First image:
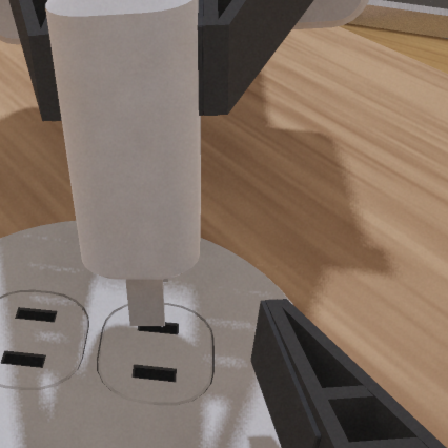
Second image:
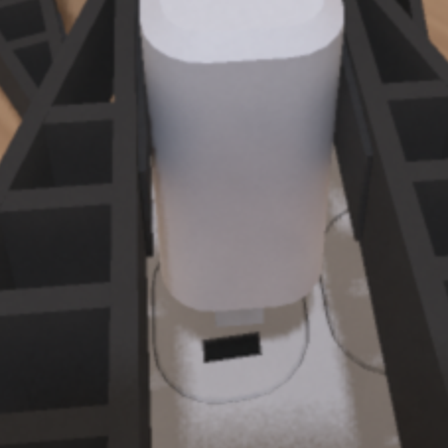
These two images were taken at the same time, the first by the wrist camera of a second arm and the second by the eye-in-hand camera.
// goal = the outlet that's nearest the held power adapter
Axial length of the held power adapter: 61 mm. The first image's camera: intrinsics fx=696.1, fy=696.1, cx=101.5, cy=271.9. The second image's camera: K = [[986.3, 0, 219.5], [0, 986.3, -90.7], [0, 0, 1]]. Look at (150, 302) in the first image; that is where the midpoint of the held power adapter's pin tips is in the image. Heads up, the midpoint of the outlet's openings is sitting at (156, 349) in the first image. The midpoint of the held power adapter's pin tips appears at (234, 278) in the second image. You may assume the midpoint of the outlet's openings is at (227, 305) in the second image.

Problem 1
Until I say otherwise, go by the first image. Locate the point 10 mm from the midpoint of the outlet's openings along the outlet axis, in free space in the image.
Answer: (160, 311)

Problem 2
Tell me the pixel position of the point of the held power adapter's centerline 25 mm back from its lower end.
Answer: (141, 188)

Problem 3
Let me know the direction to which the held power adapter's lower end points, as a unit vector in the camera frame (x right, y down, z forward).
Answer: [0.10, 0.79, 0.61]

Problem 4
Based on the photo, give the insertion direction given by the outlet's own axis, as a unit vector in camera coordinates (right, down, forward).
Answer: [-0.02, 0.78, 0.63]

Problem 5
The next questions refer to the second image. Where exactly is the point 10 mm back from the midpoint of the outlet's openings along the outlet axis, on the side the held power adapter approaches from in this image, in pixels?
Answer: (218, 267)

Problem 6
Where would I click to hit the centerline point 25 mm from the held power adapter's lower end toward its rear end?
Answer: (234, 162)

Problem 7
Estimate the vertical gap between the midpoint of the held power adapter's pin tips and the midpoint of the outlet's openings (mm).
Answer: 10

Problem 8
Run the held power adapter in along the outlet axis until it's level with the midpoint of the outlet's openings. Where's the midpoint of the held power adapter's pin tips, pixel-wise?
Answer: (243, 317)

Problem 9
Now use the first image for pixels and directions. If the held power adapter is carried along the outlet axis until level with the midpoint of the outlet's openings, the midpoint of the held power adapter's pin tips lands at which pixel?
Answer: (146, 340)

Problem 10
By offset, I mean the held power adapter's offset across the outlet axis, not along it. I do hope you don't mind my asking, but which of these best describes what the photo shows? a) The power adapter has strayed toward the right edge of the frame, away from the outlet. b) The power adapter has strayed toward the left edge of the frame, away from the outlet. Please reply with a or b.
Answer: b

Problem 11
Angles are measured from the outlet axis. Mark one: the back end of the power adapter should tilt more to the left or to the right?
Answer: right

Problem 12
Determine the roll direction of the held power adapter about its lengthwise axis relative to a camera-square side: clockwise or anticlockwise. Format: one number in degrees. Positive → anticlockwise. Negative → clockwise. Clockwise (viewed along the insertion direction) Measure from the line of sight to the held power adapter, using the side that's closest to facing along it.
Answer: -6.5

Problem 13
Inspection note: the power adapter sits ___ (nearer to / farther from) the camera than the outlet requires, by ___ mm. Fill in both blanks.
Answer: Farther from, 2 mm

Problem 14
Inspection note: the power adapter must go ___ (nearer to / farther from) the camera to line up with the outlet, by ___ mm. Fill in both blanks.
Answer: Nearer to, 2 mm
